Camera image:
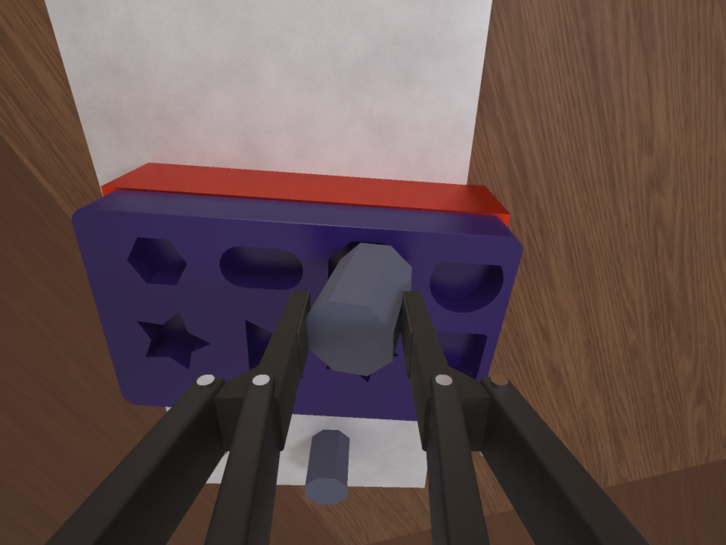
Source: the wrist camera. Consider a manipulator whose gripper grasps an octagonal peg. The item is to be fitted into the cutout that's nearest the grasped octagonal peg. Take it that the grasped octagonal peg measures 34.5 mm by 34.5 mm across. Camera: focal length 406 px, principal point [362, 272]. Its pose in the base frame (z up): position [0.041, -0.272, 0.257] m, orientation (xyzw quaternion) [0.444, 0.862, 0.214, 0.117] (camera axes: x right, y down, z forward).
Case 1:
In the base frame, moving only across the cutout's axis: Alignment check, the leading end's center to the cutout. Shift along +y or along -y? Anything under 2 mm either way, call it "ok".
-y

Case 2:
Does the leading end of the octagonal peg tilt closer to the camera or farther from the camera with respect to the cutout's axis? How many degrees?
3 degrees closer

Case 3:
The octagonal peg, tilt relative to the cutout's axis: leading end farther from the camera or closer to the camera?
Closer

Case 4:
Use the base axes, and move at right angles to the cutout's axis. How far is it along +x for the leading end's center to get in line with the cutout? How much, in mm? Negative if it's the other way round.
+5

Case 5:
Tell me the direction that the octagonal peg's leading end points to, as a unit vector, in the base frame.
[-0.17, 0.16, -0.97]

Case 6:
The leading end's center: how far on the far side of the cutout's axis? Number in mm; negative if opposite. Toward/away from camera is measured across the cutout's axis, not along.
-2

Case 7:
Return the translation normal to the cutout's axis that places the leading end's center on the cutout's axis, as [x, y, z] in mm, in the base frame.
[4.7, -3.2, 0.0]
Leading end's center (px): [375, 276]
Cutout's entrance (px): [364, 275]
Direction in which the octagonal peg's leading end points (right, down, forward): [0.24, -0.50, 0.83]
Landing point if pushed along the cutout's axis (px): [375, 271]
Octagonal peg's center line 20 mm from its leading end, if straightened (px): [376, 298]
